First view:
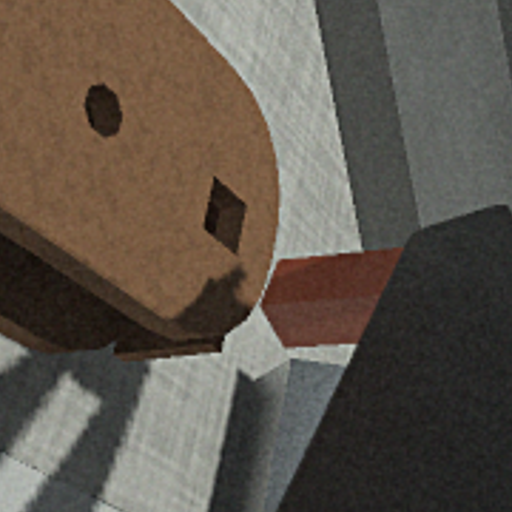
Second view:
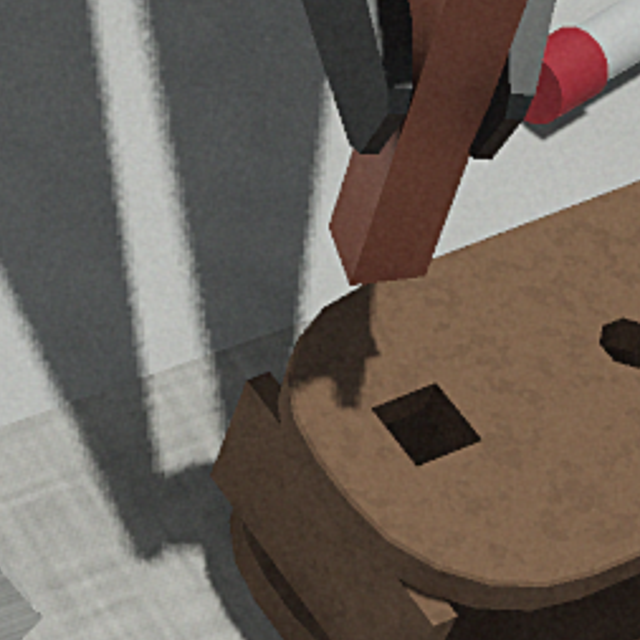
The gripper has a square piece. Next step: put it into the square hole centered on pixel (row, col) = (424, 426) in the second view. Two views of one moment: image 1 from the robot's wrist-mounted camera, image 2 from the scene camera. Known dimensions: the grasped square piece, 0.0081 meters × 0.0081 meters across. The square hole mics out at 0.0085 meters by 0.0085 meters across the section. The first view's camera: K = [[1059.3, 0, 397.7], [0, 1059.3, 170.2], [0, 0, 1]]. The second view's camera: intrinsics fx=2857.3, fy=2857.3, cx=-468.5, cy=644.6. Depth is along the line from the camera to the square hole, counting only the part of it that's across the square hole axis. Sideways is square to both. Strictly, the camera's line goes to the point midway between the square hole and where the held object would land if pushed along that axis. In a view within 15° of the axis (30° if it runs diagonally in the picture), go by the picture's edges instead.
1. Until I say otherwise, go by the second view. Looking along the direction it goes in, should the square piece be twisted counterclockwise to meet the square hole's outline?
Yes.
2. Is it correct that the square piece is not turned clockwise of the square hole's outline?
No
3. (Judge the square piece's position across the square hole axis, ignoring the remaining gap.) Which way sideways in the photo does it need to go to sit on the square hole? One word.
right
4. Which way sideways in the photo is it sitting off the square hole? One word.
left
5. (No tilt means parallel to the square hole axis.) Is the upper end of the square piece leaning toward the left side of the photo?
Yes
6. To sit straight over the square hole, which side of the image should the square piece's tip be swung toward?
Left
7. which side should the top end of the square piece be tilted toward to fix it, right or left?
right
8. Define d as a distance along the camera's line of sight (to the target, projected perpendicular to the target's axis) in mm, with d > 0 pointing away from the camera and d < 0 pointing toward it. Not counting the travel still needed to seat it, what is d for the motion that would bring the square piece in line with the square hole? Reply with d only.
-9.0
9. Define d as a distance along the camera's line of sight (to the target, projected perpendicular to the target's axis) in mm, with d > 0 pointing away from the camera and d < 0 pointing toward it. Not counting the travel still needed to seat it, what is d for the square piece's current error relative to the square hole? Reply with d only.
9.0
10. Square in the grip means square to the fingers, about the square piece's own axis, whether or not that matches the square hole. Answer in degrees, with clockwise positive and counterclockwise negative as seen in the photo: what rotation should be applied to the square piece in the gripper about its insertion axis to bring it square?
+10°
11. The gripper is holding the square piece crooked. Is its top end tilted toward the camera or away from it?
toward
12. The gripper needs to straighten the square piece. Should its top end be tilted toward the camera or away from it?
away
